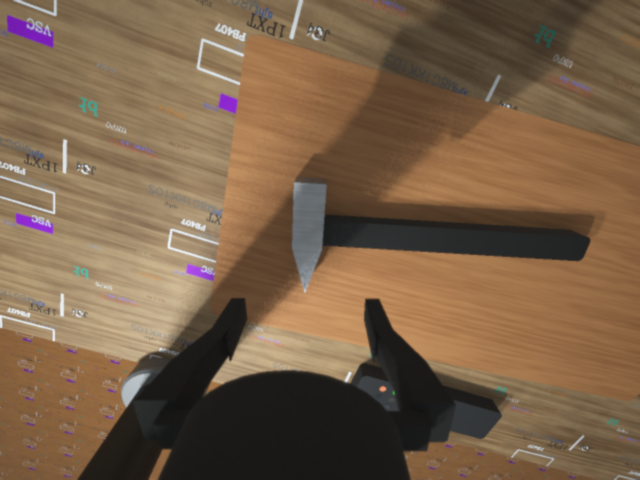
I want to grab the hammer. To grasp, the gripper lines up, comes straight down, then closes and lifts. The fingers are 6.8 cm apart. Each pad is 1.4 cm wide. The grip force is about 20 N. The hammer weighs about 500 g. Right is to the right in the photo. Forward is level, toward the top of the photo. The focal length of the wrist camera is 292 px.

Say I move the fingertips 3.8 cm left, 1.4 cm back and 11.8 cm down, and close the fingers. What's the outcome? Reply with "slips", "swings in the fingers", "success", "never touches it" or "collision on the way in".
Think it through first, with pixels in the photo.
Open fingertips: (238, 248) and (308, 249)
Their height above the table: 0.2 cm
Way in: a finger hits the hammer at (306, 252).
Answer: collision on the way in
